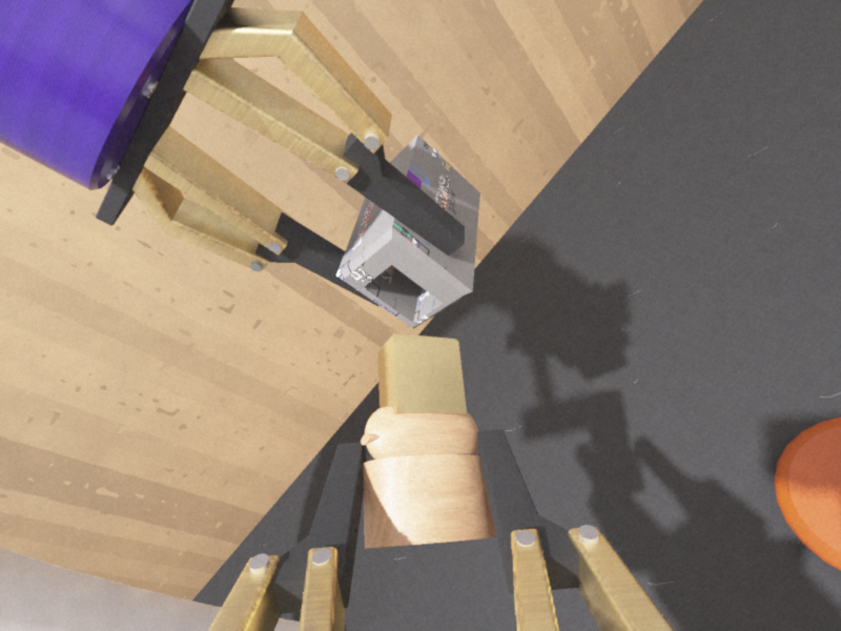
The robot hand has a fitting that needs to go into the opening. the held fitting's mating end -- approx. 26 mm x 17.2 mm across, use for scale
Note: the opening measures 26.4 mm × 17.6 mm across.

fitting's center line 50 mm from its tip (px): [428, 483]
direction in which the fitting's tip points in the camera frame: [-0.07, -0.90, 0.42]
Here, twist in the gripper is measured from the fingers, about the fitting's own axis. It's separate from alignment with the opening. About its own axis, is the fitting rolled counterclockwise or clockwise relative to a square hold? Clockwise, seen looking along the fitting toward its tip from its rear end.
clockwise
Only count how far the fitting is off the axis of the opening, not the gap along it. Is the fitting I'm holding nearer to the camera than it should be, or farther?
It's farther than it should be.
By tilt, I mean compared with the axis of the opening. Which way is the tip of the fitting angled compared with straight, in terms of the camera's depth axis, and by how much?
Toward the camera, 16.1°
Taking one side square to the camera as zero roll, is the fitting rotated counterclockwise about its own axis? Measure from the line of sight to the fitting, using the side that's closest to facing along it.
no
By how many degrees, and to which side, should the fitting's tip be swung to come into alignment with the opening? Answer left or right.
13.7 degrees, right
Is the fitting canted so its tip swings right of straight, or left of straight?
Left
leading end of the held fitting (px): [417, 344]
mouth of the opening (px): [403, 295]
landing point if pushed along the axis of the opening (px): [422, 314]
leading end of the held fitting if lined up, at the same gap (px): [396, 325]
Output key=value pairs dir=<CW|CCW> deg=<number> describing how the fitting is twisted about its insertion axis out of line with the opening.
dir=CCW deg=19.0
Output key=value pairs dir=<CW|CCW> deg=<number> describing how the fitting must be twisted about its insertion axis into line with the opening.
dir=CW deg=19.0
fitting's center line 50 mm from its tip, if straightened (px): [395, 469]
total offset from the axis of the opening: 12.2 mm
